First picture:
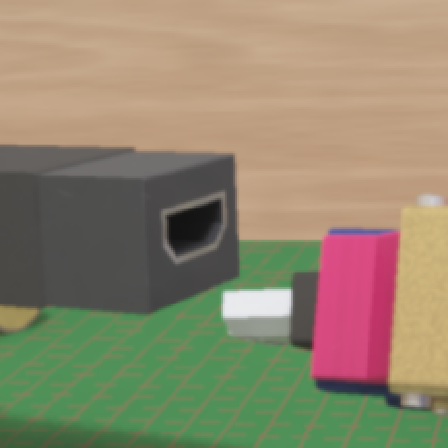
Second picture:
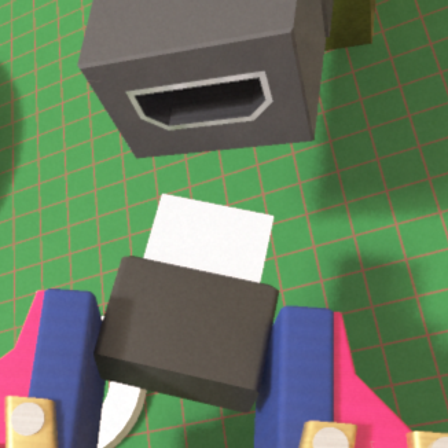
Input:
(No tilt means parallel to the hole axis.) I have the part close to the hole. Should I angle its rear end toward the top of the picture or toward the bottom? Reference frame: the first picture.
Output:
Bottom
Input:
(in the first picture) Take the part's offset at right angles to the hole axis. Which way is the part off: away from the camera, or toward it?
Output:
away
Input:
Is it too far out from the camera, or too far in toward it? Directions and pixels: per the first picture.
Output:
Too far out from the camera, 3.1 mm.
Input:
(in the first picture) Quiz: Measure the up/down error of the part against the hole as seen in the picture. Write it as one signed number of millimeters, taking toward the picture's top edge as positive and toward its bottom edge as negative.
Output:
-15.1 mm
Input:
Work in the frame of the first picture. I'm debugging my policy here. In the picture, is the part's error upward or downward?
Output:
Downward
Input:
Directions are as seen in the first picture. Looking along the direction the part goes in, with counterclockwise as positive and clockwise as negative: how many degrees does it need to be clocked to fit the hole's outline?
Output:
20°
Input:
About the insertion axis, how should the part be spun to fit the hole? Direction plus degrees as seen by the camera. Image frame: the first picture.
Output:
CCW 20°
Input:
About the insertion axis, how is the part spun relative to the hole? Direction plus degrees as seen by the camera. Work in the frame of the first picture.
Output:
CW 20°
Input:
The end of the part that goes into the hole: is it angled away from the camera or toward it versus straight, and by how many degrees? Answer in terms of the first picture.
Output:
Away from the camera, 4°
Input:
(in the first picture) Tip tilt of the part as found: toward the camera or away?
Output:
As found, the tip is tilted 4° away from the camera.
